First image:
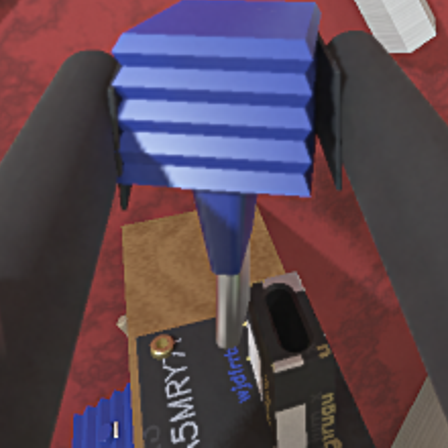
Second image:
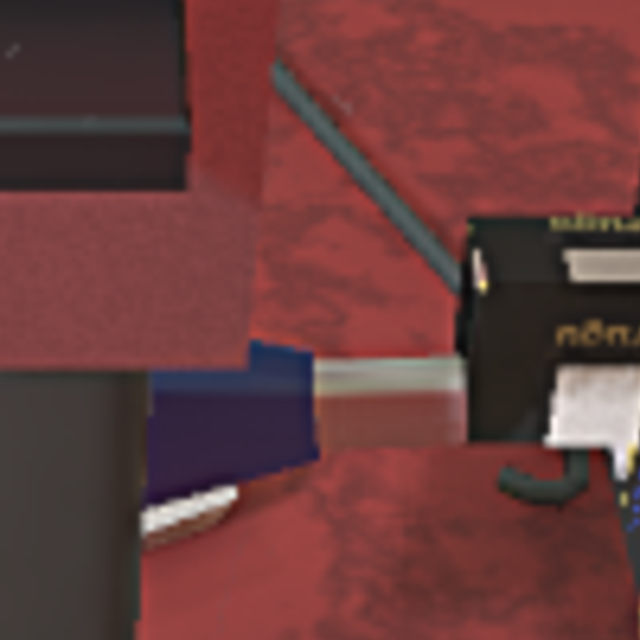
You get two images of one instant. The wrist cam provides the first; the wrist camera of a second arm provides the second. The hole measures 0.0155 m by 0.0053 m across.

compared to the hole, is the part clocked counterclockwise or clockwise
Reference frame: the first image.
clockwise
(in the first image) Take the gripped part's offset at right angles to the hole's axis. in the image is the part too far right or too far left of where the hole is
too far left
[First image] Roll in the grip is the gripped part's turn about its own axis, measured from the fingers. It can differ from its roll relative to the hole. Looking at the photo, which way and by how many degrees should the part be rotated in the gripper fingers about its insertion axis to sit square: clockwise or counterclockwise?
counterclockwise, 12°
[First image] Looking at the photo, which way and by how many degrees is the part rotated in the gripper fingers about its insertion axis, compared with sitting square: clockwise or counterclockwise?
clockwise, 12°
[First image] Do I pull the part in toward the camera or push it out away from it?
Push it out away from the camera, 1.8 mm.
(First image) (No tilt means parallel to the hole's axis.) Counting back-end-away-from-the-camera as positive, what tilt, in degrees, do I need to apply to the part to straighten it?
-8 degrees
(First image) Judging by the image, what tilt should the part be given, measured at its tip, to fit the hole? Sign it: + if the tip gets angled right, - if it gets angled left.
3°
